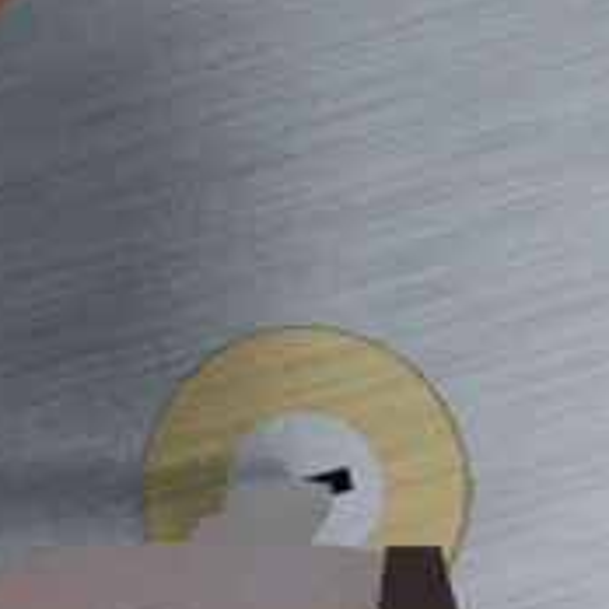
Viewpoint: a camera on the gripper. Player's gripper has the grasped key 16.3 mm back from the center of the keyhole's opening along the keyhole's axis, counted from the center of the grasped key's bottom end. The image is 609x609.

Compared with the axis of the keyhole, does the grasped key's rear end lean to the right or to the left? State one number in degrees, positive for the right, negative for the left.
-1

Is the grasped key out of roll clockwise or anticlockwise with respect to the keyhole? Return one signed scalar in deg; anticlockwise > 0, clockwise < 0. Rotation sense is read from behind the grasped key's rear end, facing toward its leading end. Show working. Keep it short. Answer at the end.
Across its leading end, its midline runs from [269, 490] to [300, 490]
Matched to the keyhole, that would run from [270, 494] to [300, 486]
So it's rolled about 15° clockwise
Answer: -15

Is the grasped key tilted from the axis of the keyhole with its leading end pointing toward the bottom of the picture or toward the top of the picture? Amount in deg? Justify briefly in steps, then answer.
Leading end at [285, 490]
30 mm back along its center line: [211, 576]
If it were straight, that would be at [218, 488]
The difference has a component of 88.9 px toward the bottom of the picture
At about 14.34 px/mm, that's 88.9 / 14.34 = 6.2 mm
Its rear end leans asin(6.2 / 30) = 12° that way, so its leading end points toward the top of the picture
Answer: Up, 12°

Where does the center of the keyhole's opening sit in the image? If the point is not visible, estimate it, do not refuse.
[304, 490]

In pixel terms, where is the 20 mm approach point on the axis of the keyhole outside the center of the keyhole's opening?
[270, 489]

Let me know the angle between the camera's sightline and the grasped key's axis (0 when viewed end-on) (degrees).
15°

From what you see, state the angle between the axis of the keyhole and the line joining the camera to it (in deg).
8°

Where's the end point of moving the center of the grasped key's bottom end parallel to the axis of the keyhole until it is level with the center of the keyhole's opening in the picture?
[311, 491]
